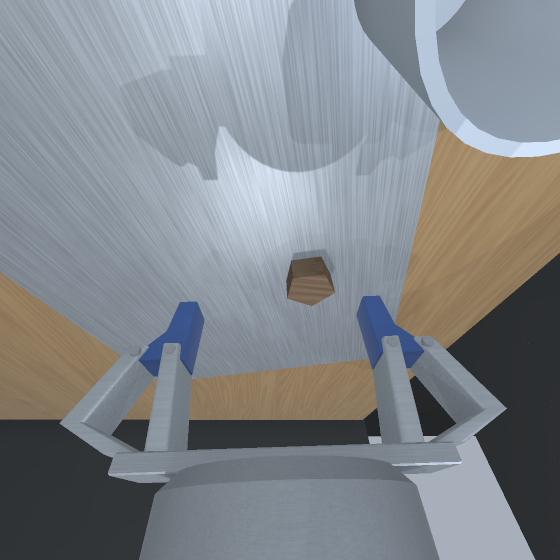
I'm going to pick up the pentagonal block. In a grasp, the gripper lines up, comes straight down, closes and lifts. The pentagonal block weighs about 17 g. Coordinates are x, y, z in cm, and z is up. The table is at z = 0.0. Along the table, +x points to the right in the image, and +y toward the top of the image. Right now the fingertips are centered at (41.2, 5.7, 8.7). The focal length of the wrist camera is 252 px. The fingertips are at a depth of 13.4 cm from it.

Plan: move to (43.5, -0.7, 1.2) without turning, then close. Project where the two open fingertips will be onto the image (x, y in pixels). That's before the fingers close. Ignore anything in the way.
(257, 287) and (348, 284)

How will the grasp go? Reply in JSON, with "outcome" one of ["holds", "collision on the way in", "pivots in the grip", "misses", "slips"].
{"outcome": "holds"}

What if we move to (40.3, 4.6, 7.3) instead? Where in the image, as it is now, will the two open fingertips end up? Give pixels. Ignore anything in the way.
(194, 304) and (334, 299)

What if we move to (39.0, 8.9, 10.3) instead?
(118, 299) and (331, 292)
